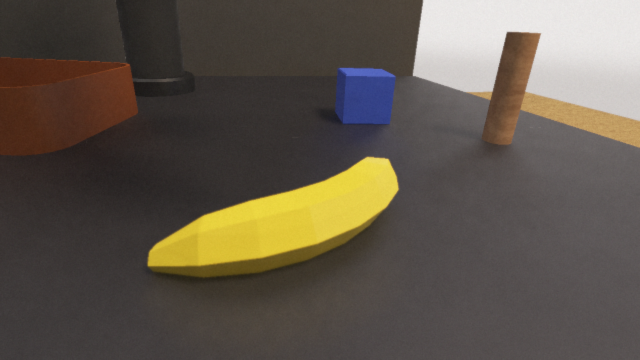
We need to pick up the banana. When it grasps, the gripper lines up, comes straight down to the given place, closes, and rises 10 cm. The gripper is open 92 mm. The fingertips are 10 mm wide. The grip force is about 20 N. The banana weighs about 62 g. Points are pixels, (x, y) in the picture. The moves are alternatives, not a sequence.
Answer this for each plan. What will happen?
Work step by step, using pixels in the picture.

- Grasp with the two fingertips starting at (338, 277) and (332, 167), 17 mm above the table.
Way in: clear.
The fingers overlap it by 8 mm from their tips.
They meet a corner or a slope.
That's too steep for friction to hold.
Answer: It slips out of the fingers as they lift.

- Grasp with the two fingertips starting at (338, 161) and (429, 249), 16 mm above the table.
Way in: clear.
The fingers overlap it by 10 mm from their tips.
They meet a corner or a slope.
That's too steep for friction to hold.
Answer: It slips out of the fingers as they lift.
